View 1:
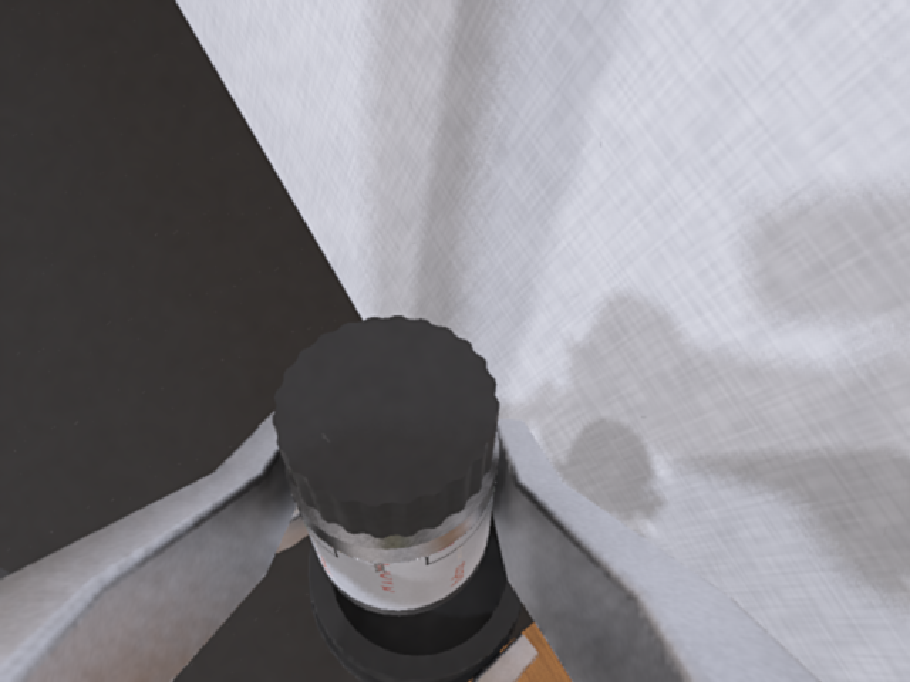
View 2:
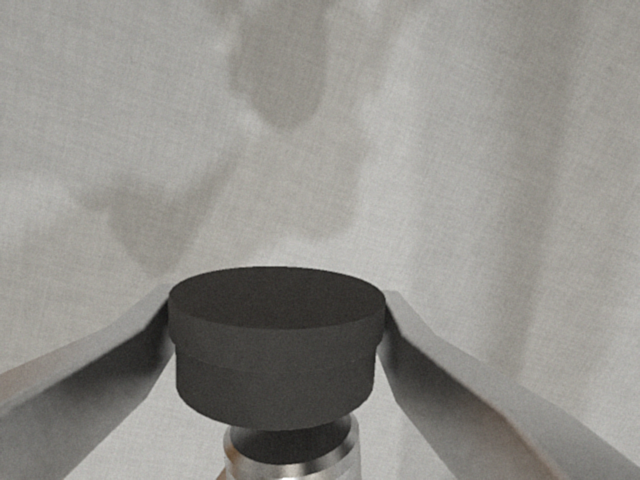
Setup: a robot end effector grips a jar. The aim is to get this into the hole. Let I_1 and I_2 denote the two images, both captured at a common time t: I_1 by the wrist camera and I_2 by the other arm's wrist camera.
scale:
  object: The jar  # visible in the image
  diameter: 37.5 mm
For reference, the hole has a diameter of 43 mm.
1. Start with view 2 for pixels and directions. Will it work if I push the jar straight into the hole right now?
Not yet. Swing the jar's back end 6° left, pivoting on its leading end. Shift the jar 4.3 mm left. Then push it straight in.

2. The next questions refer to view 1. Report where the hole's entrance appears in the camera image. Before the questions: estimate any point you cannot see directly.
[419, 556]

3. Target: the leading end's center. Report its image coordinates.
[403, 529]

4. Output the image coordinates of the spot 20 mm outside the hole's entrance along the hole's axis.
[422, 532]

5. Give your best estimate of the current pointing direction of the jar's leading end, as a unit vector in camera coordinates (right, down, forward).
[-0.01, 0.63, 0.78]

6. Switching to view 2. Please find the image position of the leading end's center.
[291, 423]

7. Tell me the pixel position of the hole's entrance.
[277, 374]

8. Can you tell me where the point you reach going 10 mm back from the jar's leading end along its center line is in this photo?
[293, 455]

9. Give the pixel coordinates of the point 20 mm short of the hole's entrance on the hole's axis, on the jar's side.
[274, 440]

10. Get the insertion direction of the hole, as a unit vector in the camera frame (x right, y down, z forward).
[0.05, -0.99, -0.16]

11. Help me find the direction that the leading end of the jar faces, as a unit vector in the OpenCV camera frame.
[-0.06, -0.98, -0.19]

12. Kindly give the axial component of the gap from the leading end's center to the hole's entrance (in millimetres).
13.7

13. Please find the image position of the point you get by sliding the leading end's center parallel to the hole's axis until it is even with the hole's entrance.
[292, 376]

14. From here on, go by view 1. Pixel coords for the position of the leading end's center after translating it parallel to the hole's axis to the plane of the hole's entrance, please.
[403, 546]
